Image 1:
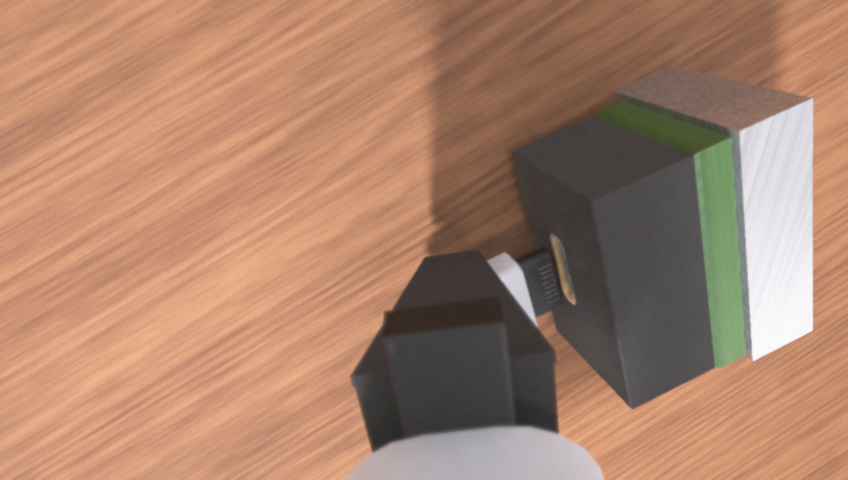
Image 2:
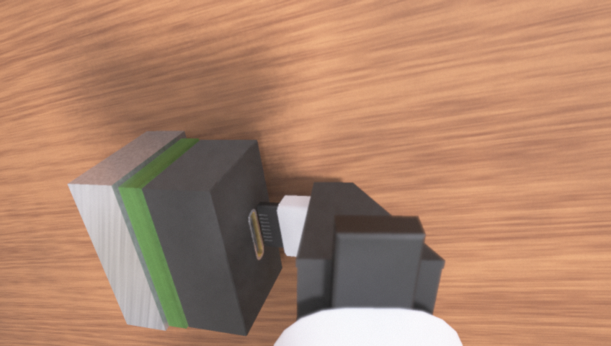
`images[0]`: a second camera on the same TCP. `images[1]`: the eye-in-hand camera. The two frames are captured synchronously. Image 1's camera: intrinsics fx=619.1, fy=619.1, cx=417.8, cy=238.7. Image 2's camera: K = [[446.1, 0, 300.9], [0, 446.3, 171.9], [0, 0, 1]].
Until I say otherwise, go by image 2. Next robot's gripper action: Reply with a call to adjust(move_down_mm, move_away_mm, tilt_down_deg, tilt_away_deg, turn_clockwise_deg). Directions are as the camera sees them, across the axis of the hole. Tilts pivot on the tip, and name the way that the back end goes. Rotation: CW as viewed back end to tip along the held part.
adjust(4.2, -0.8, 0, 0, -1)

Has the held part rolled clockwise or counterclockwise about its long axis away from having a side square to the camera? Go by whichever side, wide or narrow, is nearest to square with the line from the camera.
Counterclockwise

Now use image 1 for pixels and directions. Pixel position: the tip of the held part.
(552, 276)

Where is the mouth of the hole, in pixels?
(563, 269)

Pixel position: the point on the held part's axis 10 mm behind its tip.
(520, 291)

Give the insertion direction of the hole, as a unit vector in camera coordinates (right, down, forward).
[0.91, -0.40, 0.13]

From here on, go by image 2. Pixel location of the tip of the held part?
(262, 224)

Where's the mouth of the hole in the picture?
(256, 234)

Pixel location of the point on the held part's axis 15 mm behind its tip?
(299, 226)

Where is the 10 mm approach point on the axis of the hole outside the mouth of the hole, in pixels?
(280, 236)

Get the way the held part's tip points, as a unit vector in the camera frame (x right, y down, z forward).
[-0.94, -0.02, 0.34]

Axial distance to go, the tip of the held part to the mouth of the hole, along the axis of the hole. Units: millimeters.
2.0 mm

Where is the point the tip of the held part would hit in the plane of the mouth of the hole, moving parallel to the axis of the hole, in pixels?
(258, 224)

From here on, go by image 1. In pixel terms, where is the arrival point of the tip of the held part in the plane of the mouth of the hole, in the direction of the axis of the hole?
(559, 273)
